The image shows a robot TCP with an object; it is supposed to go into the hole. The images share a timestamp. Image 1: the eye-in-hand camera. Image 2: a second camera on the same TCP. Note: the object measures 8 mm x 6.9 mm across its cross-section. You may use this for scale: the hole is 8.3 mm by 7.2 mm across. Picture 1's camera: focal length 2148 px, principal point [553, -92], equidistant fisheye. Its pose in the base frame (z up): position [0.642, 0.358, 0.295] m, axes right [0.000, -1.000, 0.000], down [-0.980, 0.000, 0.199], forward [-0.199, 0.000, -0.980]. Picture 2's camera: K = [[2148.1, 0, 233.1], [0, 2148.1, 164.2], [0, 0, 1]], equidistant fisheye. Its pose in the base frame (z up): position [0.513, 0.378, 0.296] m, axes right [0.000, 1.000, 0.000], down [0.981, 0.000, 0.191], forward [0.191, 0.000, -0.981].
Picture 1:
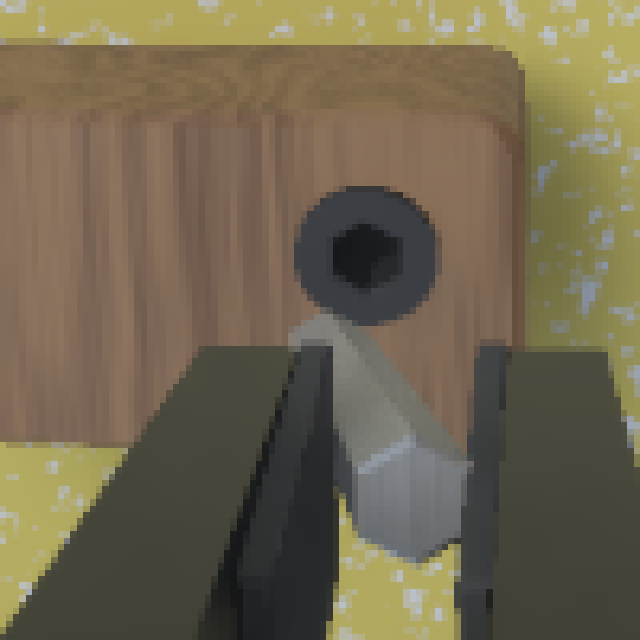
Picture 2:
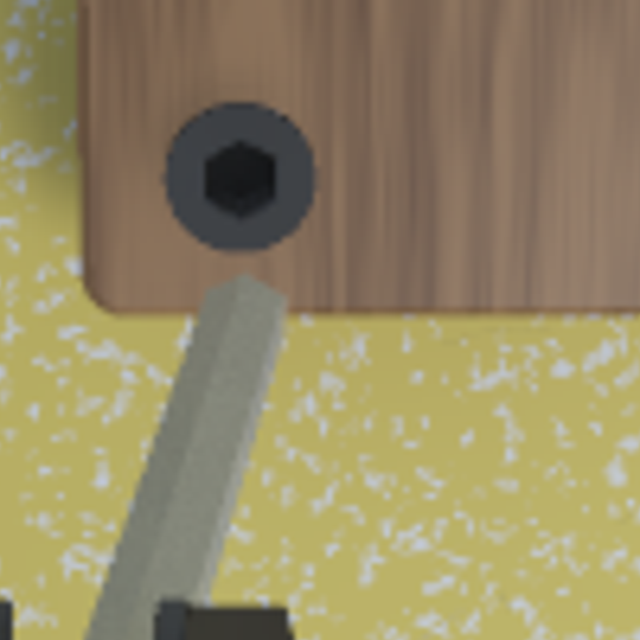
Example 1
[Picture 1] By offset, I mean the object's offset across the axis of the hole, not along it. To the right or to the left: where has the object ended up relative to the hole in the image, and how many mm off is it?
To the left, 1.5 mm
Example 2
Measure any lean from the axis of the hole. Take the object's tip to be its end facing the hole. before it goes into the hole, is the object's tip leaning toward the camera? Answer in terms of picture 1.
no
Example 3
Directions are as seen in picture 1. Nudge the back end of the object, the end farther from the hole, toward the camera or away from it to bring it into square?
Away from it
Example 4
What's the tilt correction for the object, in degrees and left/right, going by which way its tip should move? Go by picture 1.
5° right
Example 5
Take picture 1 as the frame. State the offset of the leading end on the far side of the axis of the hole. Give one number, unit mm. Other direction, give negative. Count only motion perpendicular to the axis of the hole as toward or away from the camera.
-4.2
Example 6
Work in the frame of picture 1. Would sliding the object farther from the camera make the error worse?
No
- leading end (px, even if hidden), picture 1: [328, 350]
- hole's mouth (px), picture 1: [366, 258]
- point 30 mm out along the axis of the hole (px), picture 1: [340, 368]
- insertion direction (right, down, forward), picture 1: [0.00, -0.20, 0.98]
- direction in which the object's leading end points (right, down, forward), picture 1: [-0.17, 0.09, 0.98]
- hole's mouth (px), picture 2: [240, 179]
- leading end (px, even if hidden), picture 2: [246, 309]
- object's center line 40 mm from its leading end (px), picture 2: [157, 589]
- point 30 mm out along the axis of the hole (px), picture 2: [241, 244]
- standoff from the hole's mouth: 36.1 mm
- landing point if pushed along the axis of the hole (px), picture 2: [244, 221]
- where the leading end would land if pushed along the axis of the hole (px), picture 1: [360, 220]
